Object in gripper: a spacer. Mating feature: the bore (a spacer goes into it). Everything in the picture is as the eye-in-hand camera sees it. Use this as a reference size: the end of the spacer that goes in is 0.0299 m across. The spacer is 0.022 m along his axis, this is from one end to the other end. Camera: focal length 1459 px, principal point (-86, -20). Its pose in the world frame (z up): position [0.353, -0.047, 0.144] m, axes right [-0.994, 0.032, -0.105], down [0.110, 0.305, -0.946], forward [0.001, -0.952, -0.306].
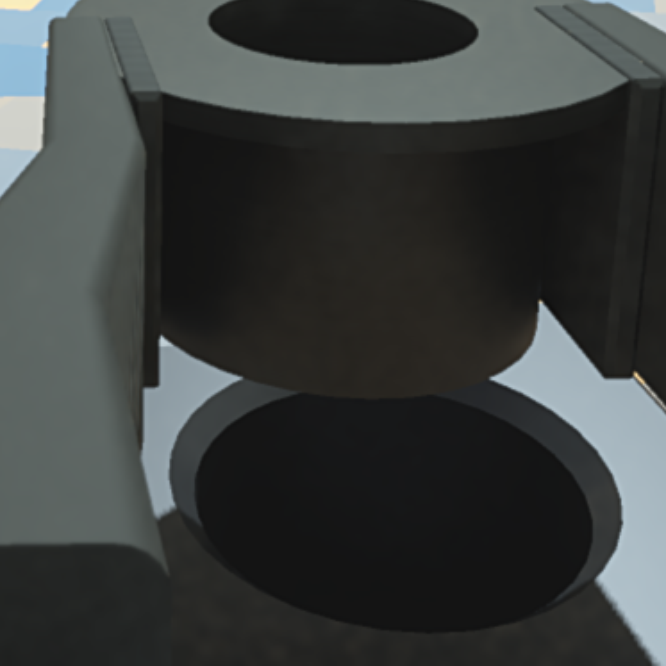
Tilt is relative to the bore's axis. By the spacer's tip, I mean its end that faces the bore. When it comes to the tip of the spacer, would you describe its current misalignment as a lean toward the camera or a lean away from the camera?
Toward

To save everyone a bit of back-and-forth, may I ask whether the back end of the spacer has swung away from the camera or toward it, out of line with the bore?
Away

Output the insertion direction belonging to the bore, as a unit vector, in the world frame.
[0.00, 0.00, -1.00]

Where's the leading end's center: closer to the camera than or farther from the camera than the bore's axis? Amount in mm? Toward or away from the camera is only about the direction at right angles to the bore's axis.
2.4 mm closer

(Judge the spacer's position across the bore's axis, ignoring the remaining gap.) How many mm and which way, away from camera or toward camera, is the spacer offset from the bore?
2.4 mm toward the camera.

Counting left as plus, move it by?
-4.2 mm

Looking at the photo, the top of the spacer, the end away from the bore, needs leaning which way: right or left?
left

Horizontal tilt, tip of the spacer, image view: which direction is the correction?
Right

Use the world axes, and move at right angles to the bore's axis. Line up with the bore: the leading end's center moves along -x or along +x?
-x

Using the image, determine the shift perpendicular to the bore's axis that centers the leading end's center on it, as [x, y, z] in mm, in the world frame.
[-4.7, -1.0, 0.0]

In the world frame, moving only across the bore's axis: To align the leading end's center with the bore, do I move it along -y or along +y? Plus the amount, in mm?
1.0 mm -y
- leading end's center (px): (328, 294)
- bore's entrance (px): (385, 475)
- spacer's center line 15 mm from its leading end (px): (336, 112)
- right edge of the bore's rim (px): (591, 492)
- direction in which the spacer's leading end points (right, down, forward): [0.04, 0.96, 0.27]
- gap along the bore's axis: 18.1 mm
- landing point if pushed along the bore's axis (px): (332, 489)
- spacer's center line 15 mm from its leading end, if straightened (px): (324, 116)
